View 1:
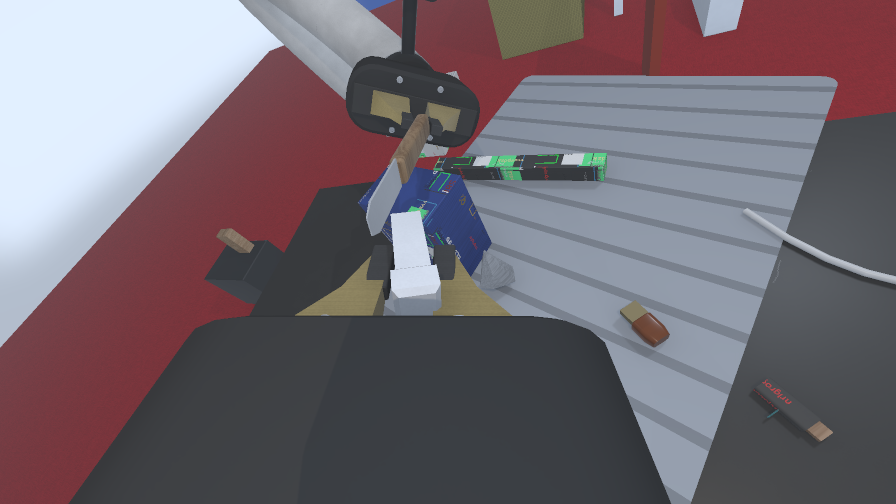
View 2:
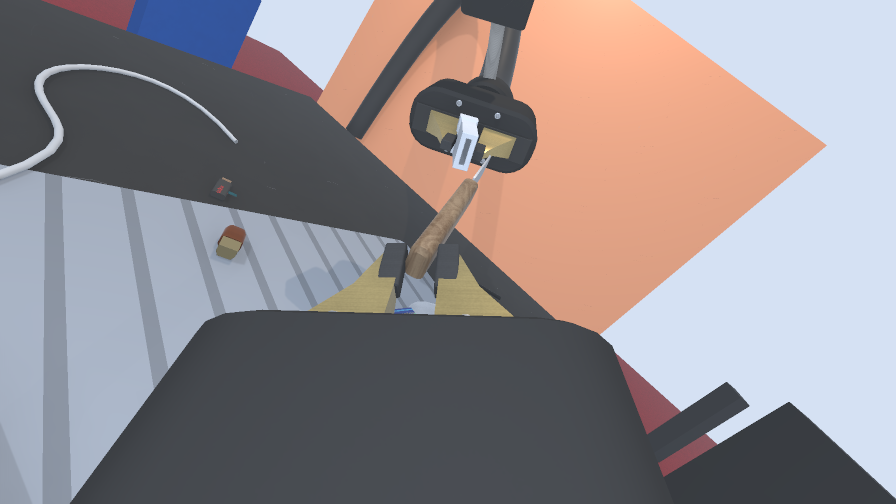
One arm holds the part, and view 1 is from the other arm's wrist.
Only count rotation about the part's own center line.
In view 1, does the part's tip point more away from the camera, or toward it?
Toward

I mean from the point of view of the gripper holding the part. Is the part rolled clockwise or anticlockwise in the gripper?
Clockwise
